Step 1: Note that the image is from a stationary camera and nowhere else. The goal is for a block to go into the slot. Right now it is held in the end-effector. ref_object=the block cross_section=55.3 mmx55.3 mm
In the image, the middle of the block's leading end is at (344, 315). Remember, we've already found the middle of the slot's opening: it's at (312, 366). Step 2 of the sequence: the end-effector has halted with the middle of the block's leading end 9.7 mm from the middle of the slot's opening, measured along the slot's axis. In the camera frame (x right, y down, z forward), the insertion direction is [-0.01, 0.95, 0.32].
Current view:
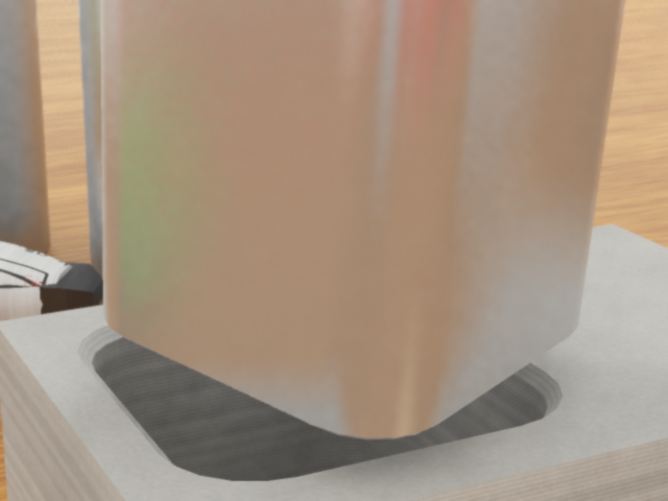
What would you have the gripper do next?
Tilt the block's top 2.8° left and 5.2° away from the camera, pivoting on its lower end. Twist it 25.1° clockwise, as seen from its top. Move the block 5 mm left and 4 mm away from the camera. Then push it straight in.

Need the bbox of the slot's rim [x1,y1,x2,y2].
[71, 280, 581, 489]

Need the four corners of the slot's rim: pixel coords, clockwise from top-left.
(71, 332), (386, 280), (581, 404), (206, 489)

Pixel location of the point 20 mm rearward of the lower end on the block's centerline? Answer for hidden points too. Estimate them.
(353, 186)

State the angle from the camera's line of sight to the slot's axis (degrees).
66.5

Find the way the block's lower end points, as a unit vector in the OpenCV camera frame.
[-0.06, 0.91, 0.40]

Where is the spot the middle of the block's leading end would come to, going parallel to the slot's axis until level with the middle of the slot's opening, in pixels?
(344, 377)
